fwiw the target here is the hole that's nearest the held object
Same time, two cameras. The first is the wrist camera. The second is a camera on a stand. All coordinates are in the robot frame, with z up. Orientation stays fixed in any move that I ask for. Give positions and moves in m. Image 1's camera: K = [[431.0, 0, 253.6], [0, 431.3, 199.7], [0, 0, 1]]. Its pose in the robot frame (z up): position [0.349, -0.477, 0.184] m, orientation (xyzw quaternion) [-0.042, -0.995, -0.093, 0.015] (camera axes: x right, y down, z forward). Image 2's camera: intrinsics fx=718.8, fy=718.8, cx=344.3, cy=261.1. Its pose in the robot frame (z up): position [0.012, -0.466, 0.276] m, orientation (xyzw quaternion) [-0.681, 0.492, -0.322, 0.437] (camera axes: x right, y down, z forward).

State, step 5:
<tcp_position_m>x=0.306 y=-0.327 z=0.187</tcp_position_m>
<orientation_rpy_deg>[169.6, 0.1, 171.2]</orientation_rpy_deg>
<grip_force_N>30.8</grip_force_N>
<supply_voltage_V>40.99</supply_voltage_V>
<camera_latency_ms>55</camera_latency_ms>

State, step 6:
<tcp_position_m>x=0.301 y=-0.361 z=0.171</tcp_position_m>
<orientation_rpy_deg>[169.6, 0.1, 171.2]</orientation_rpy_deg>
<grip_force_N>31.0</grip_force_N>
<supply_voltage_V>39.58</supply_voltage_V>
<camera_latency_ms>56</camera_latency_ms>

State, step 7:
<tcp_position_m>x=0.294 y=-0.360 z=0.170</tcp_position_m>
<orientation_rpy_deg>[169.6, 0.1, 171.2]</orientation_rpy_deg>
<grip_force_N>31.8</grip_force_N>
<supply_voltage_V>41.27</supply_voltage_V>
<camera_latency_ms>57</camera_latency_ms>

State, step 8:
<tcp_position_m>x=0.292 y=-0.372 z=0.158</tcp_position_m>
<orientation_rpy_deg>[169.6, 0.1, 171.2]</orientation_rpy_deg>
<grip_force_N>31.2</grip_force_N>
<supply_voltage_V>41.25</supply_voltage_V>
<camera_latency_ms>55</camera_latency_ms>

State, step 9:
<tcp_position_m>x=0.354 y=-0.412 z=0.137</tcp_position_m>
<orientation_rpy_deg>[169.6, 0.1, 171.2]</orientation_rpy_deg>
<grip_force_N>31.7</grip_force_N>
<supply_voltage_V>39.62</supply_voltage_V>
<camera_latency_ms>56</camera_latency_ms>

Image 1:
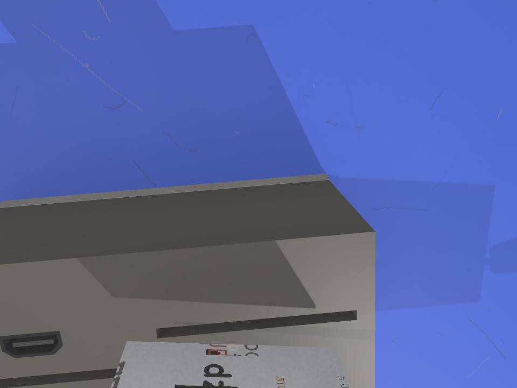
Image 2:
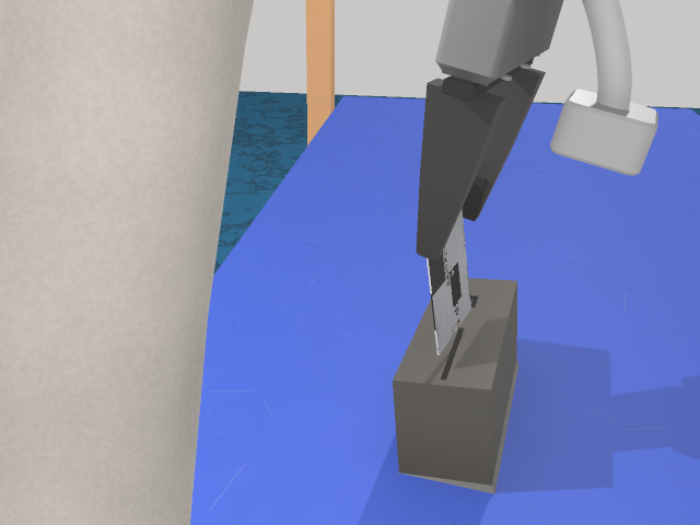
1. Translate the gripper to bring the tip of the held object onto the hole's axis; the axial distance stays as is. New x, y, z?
x=0.347 y=-0.412 z=0.137
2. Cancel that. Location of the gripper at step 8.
x=0.292 y=-0.372 z=0.158
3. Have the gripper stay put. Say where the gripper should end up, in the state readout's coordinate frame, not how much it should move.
x=0.354 y=-0.412 z=0.137
